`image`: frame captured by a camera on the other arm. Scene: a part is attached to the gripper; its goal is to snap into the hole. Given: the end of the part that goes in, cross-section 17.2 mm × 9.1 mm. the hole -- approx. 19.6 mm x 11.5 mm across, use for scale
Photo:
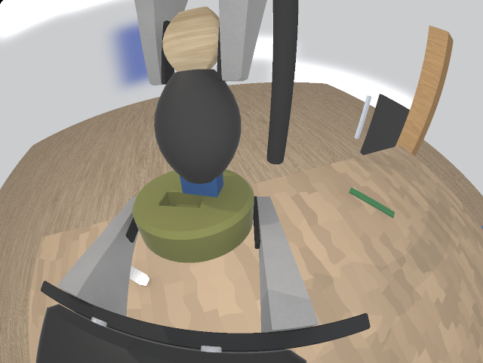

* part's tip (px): (203, 190)
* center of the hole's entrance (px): (181, 198)
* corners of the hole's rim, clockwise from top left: (167, 191), (205, 192), (199, 207), (158, 204)
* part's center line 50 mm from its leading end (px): (194, 76)
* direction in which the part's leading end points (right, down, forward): [0.00, 0.87, 0.49]
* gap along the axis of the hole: 1.1 mm
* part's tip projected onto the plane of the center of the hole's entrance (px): (203, 192)
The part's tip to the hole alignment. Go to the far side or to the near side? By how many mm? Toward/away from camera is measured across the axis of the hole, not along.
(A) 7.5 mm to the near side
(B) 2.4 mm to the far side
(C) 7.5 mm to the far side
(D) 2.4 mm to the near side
D
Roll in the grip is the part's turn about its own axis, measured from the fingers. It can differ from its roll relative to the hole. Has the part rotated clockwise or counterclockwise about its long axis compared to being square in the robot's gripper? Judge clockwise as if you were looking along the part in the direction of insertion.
counterclockwise
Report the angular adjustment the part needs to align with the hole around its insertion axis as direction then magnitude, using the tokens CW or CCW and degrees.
CCW 8
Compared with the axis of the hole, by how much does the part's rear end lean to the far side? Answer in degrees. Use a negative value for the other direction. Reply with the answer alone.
0
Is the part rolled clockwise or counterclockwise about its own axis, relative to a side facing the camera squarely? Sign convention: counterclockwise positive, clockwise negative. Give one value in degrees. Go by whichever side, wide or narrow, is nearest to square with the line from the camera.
-24
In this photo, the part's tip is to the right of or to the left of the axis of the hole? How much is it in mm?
right, 10.4 mm
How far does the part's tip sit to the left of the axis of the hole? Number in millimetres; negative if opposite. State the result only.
-10.4
